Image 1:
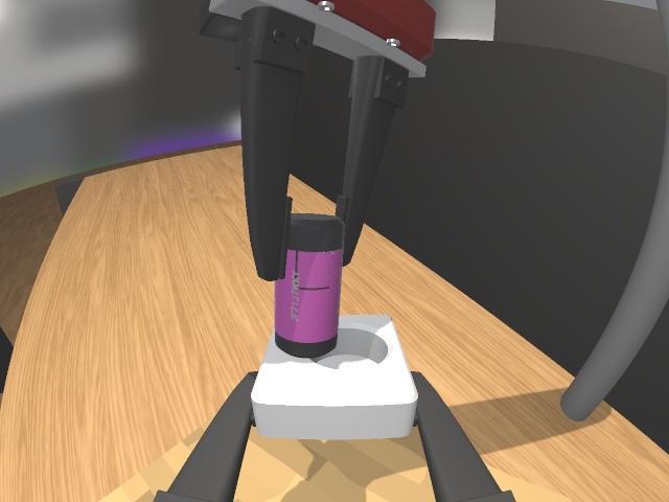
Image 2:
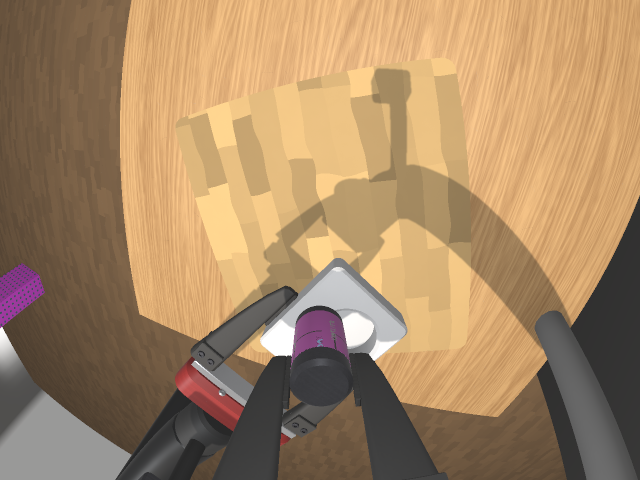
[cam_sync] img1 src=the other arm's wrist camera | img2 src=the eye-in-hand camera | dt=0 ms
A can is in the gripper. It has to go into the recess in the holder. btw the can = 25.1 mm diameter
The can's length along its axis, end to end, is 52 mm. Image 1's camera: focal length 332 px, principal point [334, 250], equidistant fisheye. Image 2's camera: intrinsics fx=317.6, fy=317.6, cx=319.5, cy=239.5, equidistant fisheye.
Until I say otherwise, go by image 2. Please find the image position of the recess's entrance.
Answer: [345, 339]

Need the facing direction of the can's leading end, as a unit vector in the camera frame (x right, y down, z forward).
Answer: [-0.02, -0.22, 0.97]

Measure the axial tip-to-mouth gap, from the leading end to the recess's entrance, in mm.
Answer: 1.0 mm

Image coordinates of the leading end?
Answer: [319, 325]

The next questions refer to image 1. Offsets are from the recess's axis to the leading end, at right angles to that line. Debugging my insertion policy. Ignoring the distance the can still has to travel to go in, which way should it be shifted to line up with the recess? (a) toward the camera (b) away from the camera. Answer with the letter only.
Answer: b

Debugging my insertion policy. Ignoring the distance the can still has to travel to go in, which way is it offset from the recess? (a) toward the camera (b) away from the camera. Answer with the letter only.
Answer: a

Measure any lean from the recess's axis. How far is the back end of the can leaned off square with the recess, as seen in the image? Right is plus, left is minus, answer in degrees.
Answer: 3°

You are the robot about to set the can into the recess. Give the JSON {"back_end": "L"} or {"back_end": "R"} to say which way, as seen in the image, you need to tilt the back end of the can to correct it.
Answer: {"back_end": "L"}

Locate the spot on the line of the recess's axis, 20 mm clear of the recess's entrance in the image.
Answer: [348, 299]

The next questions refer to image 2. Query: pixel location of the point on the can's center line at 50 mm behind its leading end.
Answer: [321, 384]

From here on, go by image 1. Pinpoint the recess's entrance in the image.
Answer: [347, 343]

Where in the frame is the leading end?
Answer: [305, 345]

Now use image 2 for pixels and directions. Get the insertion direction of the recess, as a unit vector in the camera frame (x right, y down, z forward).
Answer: [0.06, -0.23, 0.97]

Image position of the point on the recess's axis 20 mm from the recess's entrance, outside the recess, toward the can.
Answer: [346, 360]

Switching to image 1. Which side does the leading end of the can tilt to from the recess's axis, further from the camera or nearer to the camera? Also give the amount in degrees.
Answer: nearer, 3 degrees

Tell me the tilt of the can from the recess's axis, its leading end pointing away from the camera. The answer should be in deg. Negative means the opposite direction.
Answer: -3

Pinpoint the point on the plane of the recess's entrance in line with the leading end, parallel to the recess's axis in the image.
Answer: [306, 347]

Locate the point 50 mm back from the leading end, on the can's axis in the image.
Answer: [310, 221]

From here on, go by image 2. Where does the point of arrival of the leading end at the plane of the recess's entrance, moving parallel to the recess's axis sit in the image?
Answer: [319, 324]
